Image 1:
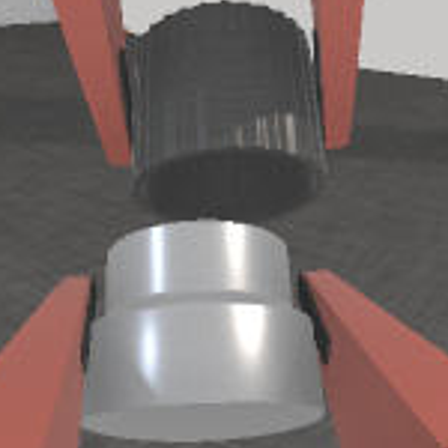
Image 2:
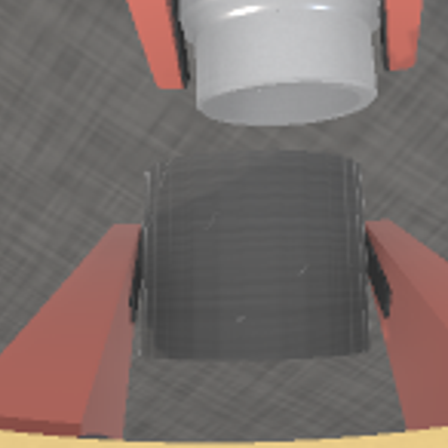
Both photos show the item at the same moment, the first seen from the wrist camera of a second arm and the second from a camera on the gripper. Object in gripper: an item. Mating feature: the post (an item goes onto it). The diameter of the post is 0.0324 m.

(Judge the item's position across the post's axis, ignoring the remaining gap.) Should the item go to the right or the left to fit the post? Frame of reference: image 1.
It should go to the left.

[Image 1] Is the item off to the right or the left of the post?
It's off to the right.

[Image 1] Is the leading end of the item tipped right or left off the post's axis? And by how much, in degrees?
1° left

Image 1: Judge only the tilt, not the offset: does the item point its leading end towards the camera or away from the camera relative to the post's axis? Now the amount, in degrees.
2° away
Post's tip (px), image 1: (196, 255)
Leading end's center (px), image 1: (229, 192)
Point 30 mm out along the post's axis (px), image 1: (191, 120)
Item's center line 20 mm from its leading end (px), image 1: (225, 103)
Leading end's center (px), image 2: (253, 173)
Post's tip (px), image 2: (287, 106)
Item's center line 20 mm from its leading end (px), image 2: (254, 287)
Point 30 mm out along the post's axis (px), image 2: (296, 272)
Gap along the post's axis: 12.3 mm
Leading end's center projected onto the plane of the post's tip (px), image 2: (250, 106)
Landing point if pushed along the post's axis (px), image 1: (233, 250)

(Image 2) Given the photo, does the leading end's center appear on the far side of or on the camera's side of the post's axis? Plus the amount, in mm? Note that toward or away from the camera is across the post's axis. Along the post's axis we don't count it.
1.3 mm to the camera's side

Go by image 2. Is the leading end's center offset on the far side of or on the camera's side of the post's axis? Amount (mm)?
1.3 mm to the camera's side
